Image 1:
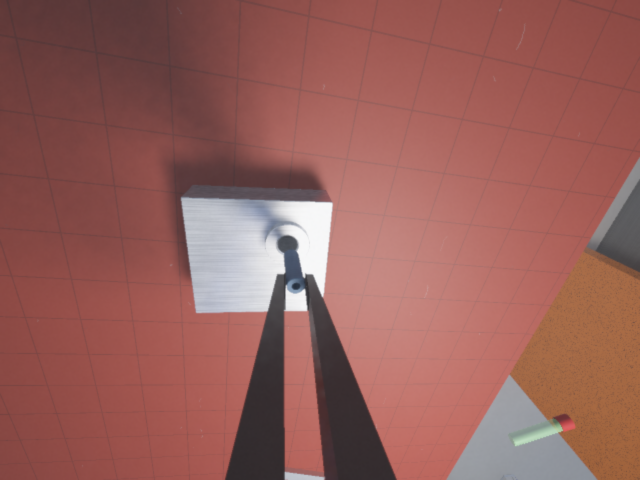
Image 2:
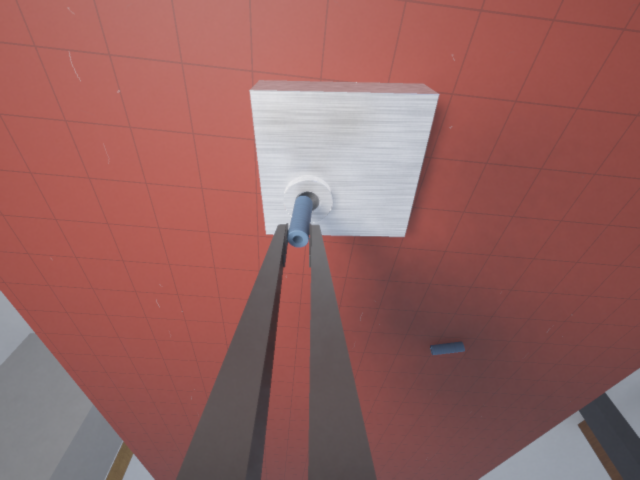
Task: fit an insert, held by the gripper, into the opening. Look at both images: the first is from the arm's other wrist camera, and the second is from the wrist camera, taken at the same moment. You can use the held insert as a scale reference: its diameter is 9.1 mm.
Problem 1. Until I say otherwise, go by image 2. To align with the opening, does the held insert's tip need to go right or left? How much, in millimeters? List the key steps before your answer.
Tip at [303, 203], opening at [308, 202]
Gap along the axis ≈ 7.2 mm
Pushed straight in, it lands at [304, 196]
Its miss has a component of 4.3 px left
Scale that way ≈ 1.92 px/mm
Offset = 4.3 / 1.92 = 2.2 mm
=> Right, 2.2 mm
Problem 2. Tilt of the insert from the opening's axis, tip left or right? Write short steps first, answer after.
Tip at [303, 203]
20 mm back along its center line: [299, 226]
If it were straight, that would be at [301, 226]
The difference has a component of 1.6 px left
At about 2.25 px/mm, that's 1.6 / 2.25 = 0.7 mm
Its tail end leans asin(0.7 / 20) = 2° that way, so its tip points right
=> Right
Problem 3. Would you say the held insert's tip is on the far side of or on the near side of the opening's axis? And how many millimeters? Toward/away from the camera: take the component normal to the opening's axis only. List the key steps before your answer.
Image 2: tip at [303, 203], opening at [308, 202]
Image 1: tip at [291, 256], opening at [287, 245]
Let g be the gap along the axis, d the offset away from image 2's camera, and s the offset to the right in image 2
s ≈ -2.2 mm
In image 2 it looks 0.8 mm out along the axis: 0.5 g + 0.86 d + 0.01 s = 0.8
In image 1 it looks 6.4 mm out along the axis: 0.45 g - 0.88 d - 0.15 s = 6.4
Solving: g = 7.2 mm, d = -3.2 mm
=> Near side, 3.2 mm
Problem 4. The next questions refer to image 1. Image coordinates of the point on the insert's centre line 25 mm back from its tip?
[295, 281]
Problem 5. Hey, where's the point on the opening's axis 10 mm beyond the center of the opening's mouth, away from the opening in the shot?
[288, 253]
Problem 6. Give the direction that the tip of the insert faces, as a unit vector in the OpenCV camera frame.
[-0.16, -0.43, 0.89]
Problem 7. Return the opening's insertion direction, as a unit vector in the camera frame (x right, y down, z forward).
[-0.13, -0.43, 0.89]
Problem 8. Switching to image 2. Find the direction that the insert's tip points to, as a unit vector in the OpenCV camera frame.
[0.04, -0.61, 0.79]
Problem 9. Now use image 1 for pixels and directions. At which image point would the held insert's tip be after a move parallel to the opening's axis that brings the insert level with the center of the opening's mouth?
[290, 250]
